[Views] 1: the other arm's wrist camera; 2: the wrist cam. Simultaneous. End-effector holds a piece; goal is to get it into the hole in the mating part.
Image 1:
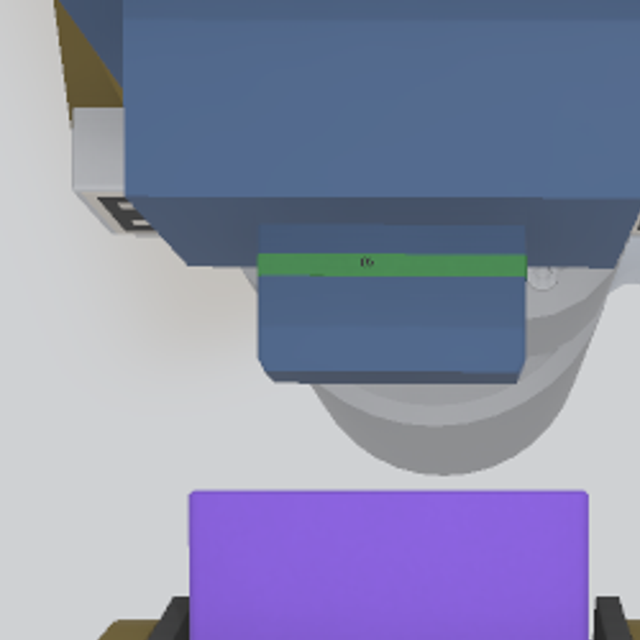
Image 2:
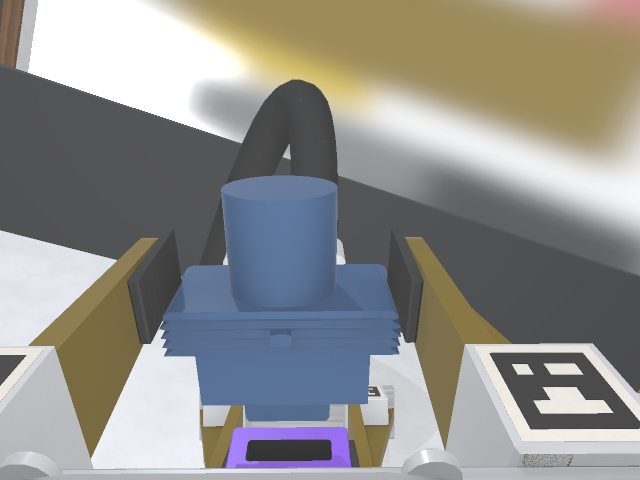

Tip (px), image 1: (393, 377)
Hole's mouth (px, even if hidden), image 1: (394, 497)
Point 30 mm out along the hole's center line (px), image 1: (393, 164)
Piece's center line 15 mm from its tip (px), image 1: (394, 205)
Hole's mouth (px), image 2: (289, 450)
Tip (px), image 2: (288, 412)
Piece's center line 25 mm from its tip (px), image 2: (285, 338)
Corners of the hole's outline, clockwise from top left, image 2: (248, 440), (331, 439), (332, 460), (244, 461)
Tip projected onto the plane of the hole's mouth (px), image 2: (289, 440)
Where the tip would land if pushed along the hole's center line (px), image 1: (394, 494)

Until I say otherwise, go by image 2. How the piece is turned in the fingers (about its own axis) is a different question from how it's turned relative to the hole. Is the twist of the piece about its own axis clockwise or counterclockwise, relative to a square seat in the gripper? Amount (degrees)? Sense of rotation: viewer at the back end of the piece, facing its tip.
0°

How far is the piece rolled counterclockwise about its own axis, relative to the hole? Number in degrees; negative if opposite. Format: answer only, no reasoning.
0

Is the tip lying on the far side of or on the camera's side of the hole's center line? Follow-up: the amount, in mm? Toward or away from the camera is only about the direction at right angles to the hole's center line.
3 mm to the far side

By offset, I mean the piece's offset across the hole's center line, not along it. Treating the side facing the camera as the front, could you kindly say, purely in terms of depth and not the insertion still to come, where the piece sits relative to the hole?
Behind it
